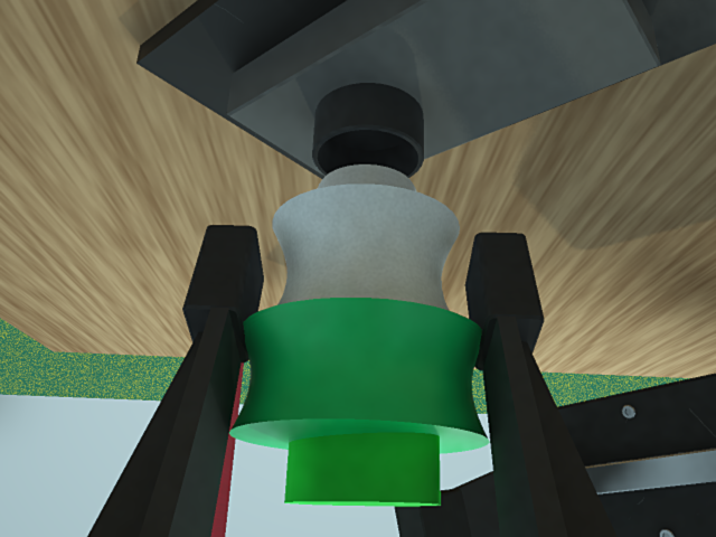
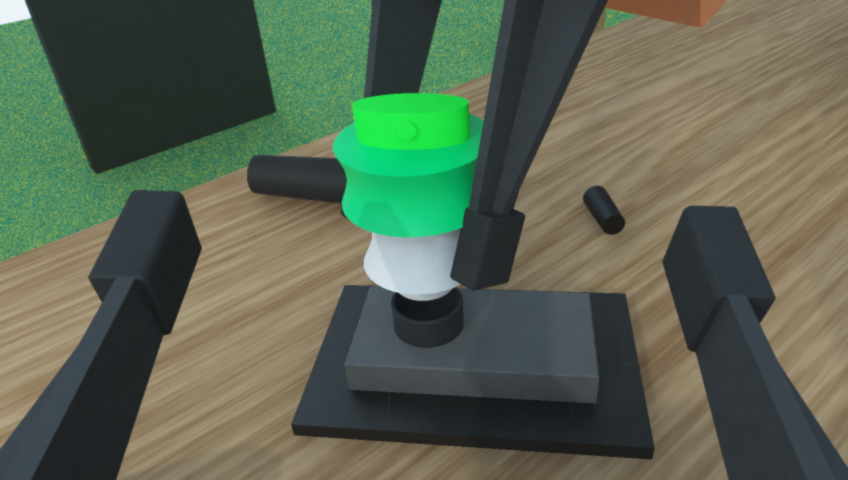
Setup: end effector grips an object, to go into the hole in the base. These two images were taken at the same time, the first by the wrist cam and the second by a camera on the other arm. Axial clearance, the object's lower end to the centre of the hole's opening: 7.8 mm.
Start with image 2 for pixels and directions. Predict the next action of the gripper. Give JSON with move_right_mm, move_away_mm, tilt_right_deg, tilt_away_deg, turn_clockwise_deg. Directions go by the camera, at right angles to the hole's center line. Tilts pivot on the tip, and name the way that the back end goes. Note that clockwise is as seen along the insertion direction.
{"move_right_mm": 0.0, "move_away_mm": 0.0, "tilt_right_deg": 0, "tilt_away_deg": 0, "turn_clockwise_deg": 0}
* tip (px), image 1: [366, 190]
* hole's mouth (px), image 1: [367, 160]
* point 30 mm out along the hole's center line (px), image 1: [364, 283]
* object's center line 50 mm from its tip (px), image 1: [359, 421]
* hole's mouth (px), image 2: [426, 299]
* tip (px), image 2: [425, 281]
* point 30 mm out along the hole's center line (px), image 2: [420, 227]
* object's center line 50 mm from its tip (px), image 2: [413, 149]
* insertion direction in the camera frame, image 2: [0.07, 0.83, 0.55]
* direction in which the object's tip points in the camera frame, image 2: [0.07, 0.83, 0.55]
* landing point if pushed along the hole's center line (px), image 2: [426, 299]
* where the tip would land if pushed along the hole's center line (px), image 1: [367, 160]
